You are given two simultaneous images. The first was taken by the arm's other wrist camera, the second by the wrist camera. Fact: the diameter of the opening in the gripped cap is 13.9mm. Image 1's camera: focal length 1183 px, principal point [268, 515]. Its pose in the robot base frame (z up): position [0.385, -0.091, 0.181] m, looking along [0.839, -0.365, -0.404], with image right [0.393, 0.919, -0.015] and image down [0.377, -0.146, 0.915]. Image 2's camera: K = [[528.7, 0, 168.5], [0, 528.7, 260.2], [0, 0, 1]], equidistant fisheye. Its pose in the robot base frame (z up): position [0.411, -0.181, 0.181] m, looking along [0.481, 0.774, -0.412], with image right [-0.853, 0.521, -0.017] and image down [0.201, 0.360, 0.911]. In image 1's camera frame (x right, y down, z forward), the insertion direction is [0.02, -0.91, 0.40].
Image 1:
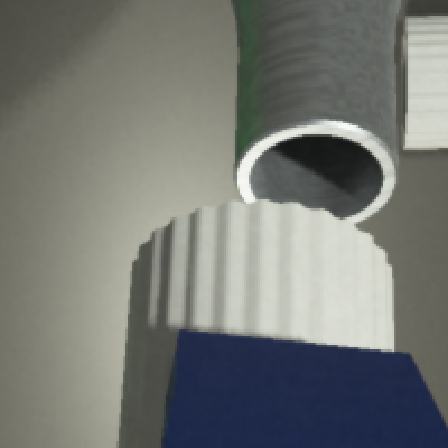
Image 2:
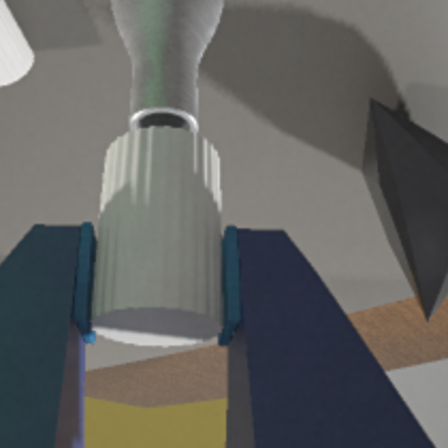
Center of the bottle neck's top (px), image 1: [316, 180]
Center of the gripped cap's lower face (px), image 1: [262, 283]
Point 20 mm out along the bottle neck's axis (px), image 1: [316, 411]
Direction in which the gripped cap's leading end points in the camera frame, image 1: [0.02, -0.92, 0.40]
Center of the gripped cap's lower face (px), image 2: [162, 161]
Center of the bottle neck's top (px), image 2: [163, 130]
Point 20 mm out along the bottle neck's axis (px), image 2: [160, 226]
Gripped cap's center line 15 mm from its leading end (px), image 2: [159, 242]
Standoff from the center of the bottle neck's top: 9.9 mm
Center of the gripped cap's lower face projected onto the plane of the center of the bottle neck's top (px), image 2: [163, 116]
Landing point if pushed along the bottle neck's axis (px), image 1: [264, 173]

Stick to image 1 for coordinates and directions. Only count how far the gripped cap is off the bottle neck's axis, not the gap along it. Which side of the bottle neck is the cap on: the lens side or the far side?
the lens side
